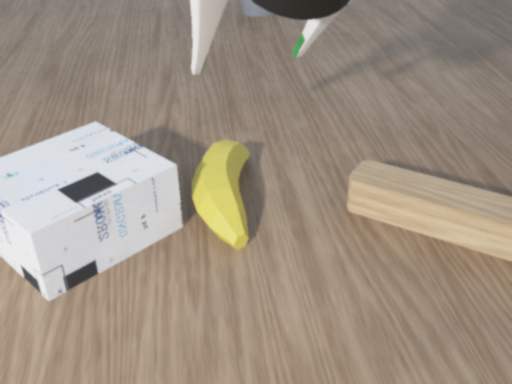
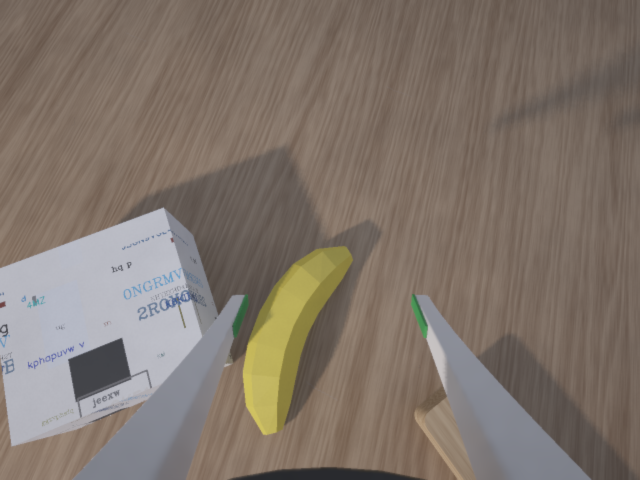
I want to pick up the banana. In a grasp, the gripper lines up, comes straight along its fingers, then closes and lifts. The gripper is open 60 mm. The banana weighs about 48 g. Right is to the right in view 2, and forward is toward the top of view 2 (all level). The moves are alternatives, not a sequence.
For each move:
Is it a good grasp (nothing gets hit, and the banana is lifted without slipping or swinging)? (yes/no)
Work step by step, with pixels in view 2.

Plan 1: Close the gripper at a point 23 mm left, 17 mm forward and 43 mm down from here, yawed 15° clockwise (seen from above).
Open fingertips: (226, 263) and (341, 294)
Their height above the table: 47 mm
Way in: clear.
Between the pads: nothing. They close 29 mm short of it.
Answer: no

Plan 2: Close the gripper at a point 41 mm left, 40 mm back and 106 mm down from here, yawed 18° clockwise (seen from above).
Open fingertips: (217, 376) and (309, 410)
Their height above the table: -15 mm
Way in: a finger hits the table at (299, 442).
Answer: no
